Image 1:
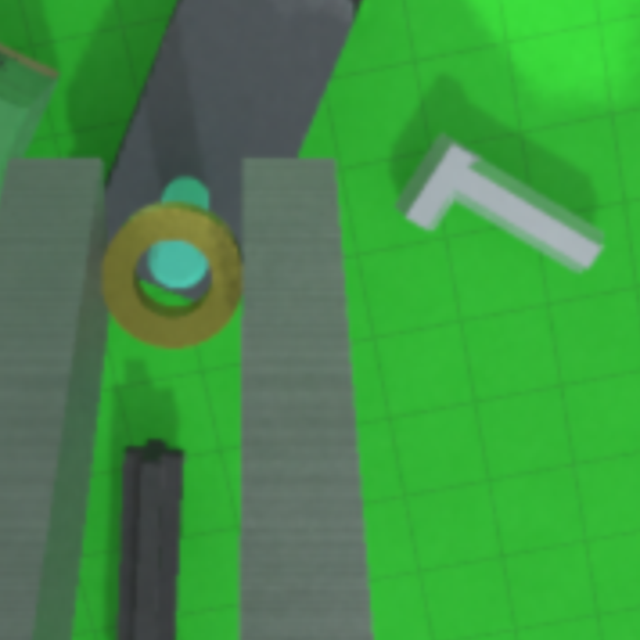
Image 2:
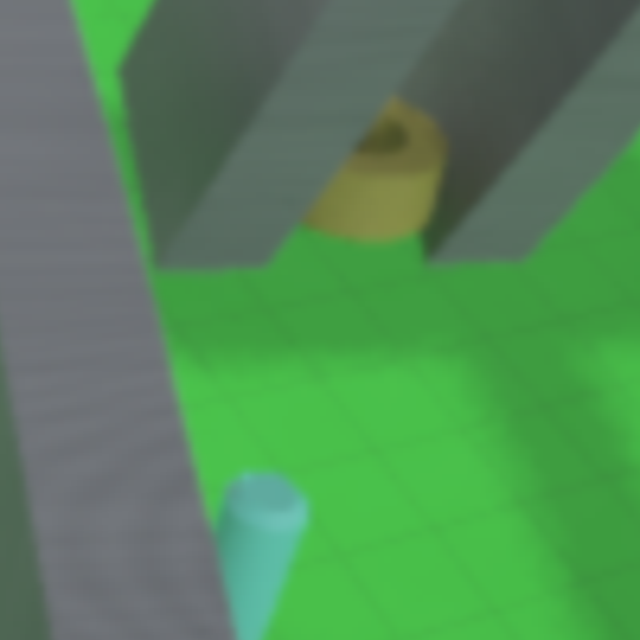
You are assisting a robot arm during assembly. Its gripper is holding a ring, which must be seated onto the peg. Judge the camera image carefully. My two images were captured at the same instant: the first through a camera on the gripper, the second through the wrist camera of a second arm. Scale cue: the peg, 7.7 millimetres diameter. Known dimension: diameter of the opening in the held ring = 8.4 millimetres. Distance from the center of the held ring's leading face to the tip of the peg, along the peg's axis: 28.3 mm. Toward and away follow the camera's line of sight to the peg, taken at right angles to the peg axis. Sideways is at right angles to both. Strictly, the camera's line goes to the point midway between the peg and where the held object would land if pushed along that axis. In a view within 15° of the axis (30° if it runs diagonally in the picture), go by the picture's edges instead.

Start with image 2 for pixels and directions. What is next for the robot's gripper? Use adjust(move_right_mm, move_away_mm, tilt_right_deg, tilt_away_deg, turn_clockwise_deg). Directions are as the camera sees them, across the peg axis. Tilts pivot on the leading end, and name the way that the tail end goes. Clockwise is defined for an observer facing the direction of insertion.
adjust(1.9, -4.1, 2, 0, 0)
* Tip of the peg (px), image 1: x=177, y=261
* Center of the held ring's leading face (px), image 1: x=175, y=268
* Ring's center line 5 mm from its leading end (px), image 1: x=172, y=277
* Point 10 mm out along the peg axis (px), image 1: x=175, y=276
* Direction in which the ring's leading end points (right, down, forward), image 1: [0.00, -0.18, 0.98]
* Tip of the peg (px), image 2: x=269, y=492
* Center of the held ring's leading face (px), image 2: x=342, y=192
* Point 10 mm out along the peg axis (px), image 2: x=300, y=402
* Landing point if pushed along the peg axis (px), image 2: x=258, y=459
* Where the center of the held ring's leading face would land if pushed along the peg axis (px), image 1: x=181, y=226
